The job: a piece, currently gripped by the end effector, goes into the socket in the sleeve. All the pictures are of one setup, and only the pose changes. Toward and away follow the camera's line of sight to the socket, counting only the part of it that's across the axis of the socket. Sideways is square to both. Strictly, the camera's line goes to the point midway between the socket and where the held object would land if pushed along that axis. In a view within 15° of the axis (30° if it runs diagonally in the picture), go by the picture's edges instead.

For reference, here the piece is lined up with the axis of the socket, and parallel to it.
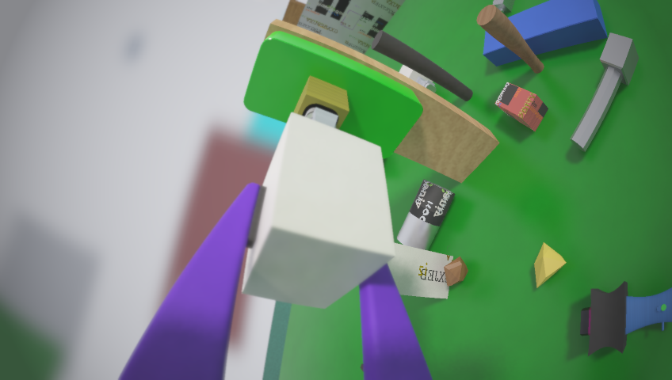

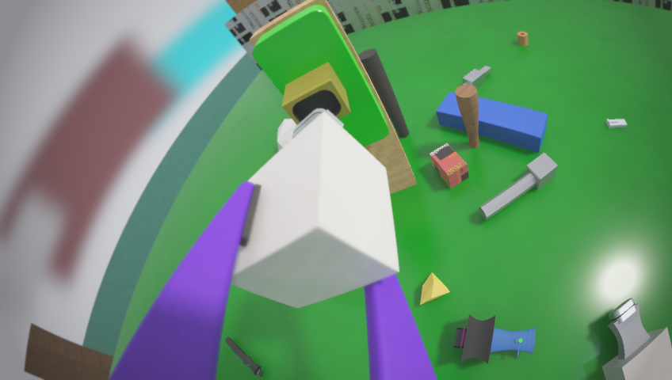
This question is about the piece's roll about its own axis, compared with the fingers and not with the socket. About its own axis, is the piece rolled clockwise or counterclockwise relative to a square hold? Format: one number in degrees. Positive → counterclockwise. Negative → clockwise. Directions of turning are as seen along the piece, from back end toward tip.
-21
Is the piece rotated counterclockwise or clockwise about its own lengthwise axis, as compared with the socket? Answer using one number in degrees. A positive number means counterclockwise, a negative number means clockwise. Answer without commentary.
+15
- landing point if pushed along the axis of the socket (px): (315, 113)
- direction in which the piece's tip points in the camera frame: [-0.02, -0.71, 0.70]

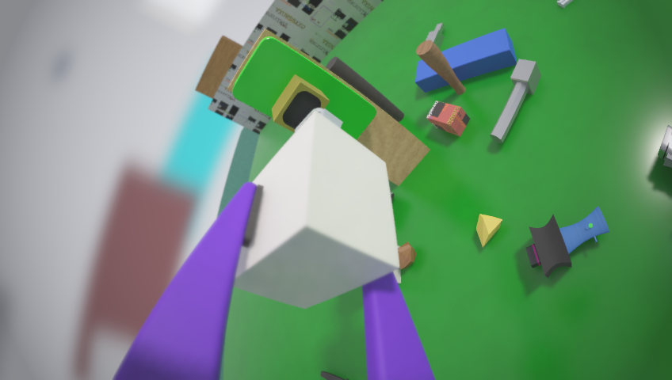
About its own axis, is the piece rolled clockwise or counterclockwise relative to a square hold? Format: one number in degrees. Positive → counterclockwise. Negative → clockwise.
-16
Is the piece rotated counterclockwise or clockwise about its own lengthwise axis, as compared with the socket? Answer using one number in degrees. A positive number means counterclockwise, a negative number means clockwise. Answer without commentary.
-2
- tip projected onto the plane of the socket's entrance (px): (304, 106)
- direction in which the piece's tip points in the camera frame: [-0.02, -0.71, 0.70]

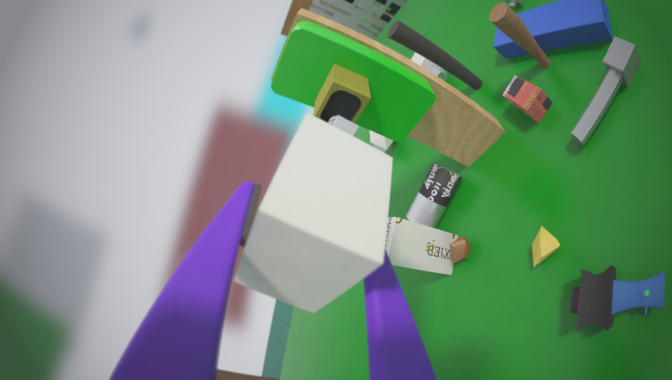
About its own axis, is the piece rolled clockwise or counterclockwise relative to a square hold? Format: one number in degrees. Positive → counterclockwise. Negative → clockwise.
0
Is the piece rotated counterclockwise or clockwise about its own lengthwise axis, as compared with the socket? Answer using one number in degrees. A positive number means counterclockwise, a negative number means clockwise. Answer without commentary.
0
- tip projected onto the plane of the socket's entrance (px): (338, 114)
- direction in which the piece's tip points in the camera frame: [0.16, -0.65, 0.74]

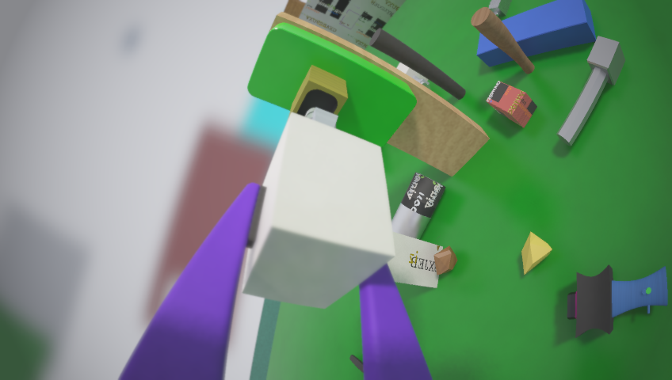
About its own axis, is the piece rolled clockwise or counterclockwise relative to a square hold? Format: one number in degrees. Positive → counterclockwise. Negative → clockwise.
0
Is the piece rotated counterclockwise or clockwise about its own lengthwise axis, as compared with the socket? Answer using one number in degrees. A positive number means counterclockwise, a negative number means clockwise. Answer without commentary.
+3
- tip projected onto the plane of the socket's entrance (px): (317, 114)
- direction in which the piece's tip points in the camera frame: [-0.02, -0.71, 0.70]

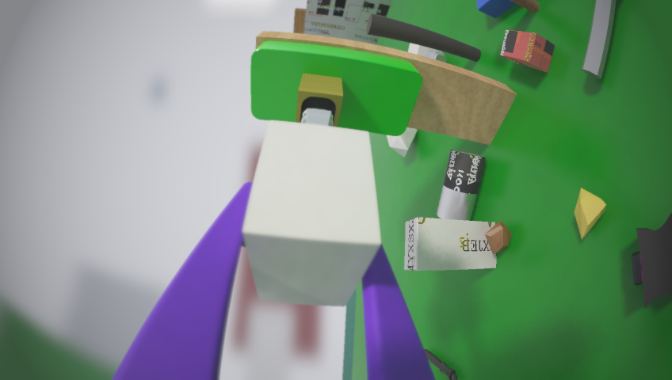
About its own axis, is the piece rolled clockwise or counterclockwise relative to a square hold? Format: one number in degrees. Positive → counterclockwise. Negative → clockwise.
+16
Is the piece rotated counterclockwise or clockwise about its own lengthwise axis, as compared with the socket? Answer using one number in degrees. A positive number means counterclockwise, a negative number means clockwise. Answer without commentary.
0
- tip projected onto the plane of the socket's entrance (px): (316, 119)
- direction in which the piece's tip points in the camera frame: [-0.02, -0.71, 0.70]

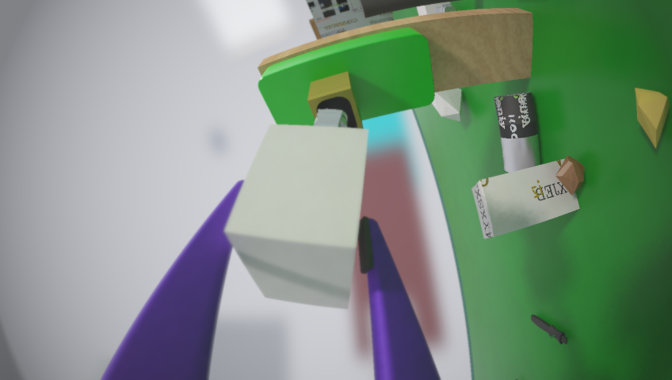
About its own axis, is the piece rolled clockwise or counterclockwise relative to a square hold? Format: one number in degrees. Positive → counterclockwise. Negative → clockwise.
+26
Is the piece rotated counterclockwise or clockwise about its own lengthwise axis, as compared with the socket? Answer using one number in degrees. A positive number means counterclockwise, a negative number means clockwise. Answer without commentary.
-17
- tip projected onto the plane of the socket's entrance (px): (332, 119)
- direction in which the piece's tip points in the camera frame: [0.12, -0.72, 0.69]

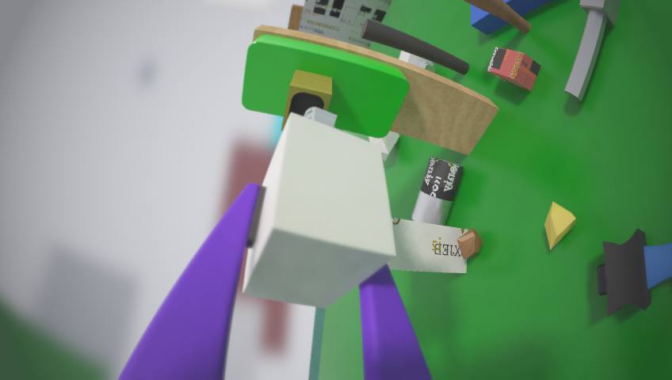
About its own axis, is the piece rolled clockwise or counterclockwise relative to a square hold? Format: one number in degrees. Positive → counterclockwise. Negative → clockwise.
0
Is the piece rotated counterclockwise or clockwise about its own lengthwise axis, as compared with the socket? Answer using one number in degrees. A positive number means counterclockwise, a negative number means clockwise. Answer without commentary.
-9
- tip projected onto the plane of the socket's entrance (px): (316, 112)
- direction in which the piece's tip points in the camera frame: [-0.02, -0.72, 0.69]
